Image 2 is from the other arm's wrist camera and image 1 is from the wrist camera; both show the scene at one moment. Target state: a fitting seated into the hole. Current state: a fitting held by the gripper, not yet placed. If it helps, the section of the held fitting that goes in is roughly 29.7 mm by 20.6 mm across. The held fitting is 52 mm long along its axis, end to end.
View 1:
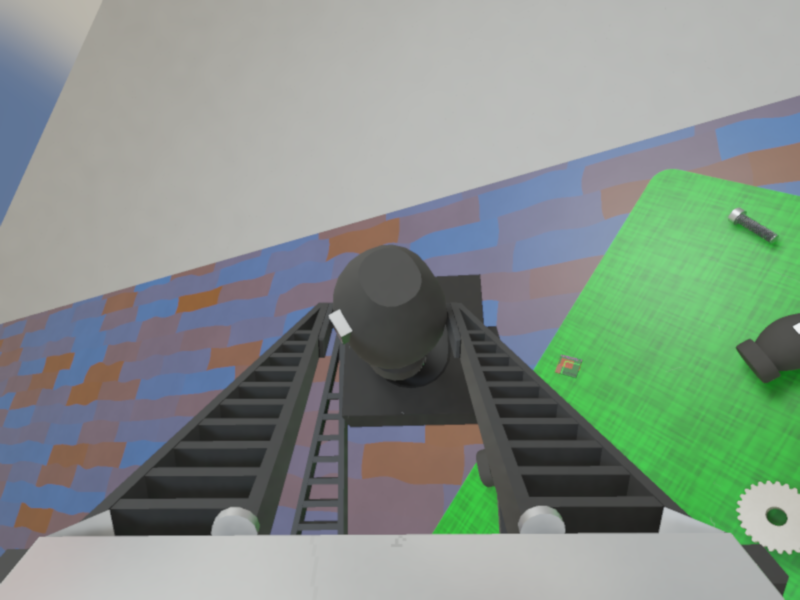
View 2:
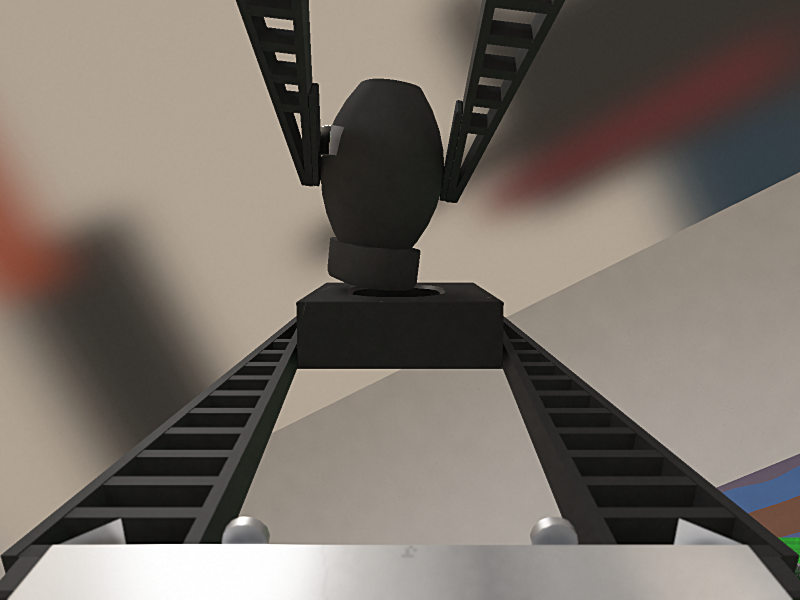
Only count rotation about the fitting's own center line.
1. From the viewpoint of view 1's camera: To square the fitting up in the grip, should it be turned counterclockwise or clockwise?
clockwise
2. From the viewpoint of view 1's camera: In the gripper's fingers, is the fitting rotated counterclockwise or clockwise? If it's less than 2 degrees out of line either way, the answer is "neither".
counterclockwise
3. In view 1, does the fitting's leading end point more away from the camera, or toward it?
away
